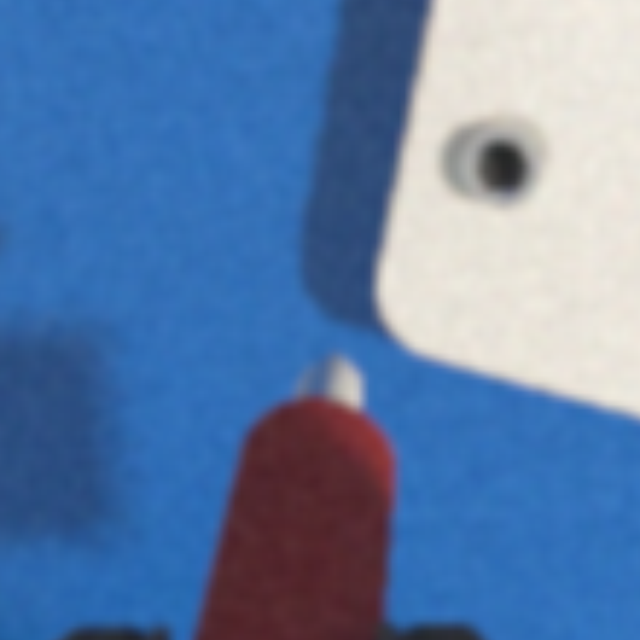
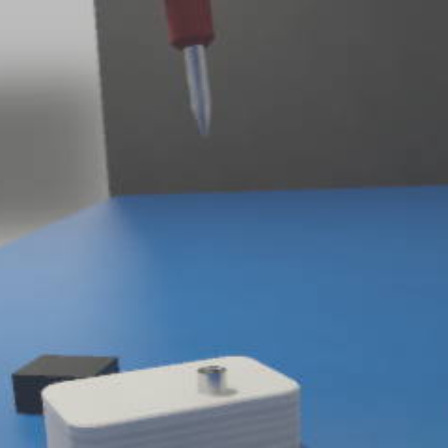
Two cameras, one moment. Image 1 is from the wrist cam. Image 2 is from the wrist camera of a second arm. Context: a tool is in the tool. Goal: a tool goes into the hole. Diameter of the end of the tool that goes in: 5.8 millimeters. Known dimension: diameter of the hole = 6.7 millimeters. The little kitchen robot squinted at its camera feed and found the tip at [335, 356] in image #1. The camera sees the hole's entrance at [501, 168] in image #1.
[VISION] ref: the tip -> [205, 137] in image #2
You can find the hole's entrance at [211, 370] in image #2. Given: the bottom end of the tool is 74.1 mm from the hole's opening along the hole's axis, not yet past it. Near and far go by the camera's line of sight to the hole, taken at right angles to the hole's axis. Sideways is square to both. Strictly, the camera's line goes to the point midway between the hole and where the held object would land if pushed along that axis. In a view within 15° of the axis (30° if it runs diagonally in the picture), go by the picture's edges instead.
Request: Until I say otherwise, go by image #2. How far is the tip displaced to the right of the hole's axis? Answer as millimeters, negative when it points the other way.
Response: 1.3

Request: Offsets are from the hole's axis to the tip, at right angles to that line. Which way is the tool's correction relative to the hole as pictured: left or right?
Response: Left

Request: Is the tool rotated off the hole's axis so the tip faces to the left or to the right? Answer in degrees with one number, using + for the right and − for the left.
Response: 6

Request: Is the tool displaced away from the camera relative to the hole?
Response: No

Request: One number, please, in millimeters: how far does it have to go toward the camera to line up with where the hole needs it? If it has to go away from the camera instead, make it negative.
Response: -4.8 mm

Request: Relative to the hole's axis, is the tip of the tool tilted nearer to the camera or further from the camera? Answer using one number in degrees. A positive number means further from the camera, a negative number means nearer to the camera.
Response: -8

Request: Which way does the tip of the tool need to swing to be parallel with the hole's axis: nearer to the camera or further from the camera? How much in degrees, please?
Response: 8° further

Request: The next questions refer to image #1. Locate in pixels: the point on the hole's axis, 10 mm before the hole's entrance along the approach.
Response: [489, 190]

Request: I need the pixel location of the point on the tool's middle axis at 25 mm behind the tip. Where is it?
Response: [318, 460]

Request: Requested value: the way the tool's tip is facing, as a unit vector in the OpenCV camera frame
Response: [0.00, -0.54, 0.84]

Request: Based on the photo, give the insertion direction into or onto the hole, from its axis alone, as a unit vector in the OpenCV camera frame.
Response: [0.17, -0.54, 0.82]

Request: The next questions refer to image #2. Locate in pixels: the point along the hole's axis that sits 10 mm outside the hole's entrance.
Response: [210, 341]

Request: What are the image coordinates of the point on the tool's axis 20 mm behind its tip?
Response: [196, 67]

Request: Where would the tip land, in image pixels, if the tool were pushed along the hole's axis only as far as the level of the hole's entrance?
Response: [215, 374]

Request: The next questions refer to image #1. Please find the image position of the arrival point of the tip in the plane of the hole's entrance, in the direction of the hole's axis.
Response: [465, 152]

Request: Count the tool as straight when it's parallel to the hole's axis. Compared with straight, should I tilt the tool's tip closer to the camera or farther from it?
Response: Closer to the camera.

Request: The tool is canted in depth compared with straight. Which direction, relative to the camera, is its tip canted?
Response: Away from the camera

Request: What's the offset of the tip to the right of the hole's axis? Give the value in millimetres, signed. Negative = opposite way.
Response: -4.8

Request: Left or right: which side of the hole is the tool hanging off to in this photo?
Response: left
